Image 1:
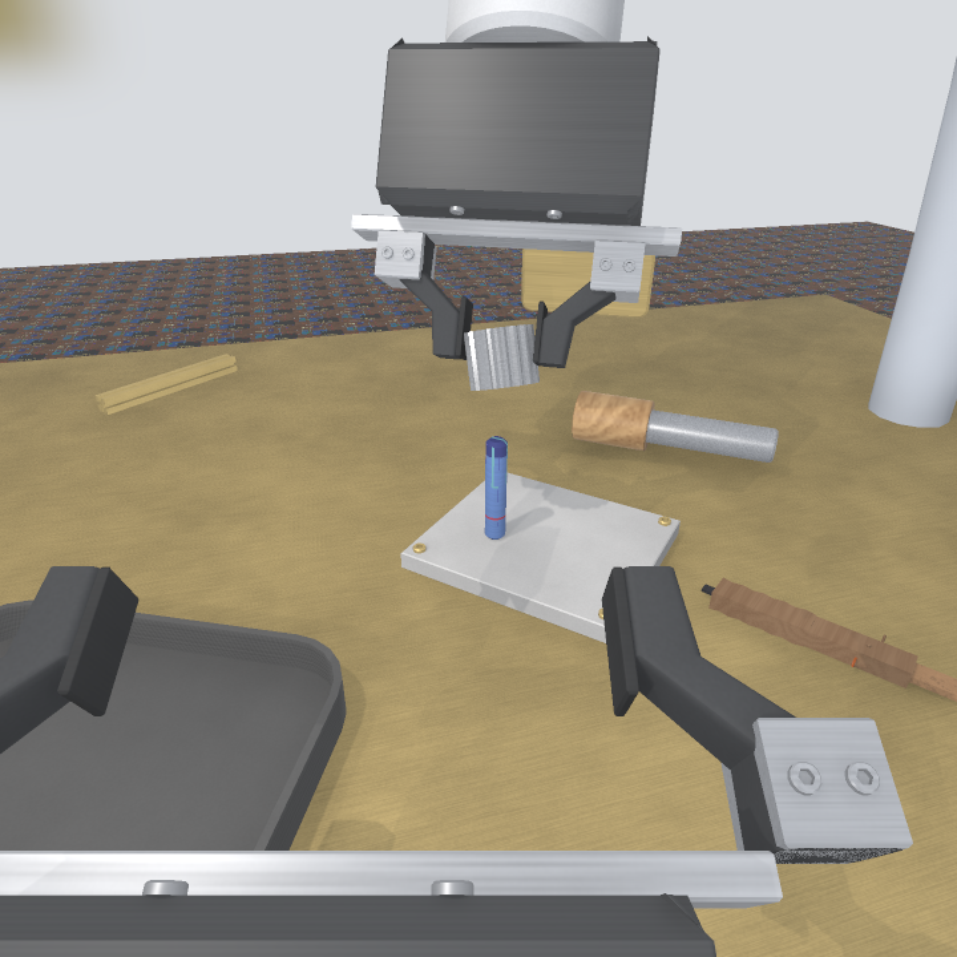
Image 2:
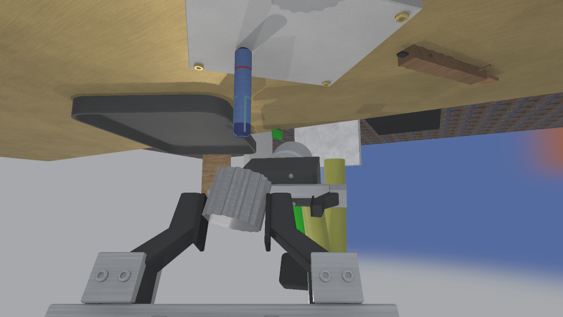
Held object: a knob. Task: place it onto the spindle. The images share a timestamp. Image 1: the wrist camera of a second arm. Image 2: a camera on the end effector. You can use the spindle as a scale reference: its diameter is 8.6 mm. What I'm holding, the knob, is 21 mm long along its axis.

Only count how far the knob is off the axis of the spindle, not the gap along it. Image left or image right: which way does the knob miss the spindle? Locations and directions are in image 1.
Image right

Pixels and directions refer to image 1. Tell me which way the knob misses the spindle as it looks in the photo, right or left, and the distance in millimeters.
Right, 3 millimeters

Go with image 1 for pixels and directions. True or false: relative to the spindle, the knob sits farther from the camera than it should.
True

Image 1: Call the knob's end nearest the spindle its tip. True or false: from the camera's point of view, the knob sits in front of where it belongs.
False

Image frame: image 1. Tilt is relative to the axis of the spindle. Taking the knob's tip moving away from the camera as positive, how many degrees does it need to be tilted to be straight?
20°

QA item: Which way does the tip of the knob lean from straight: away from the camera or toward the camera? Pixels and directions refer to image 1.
The tip leans 20° toward the camera.

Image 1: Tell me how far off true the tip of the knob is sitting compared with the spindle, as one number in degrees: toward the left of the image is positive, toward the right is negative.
-8°

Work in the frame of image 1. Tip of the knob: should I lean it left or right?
Left.
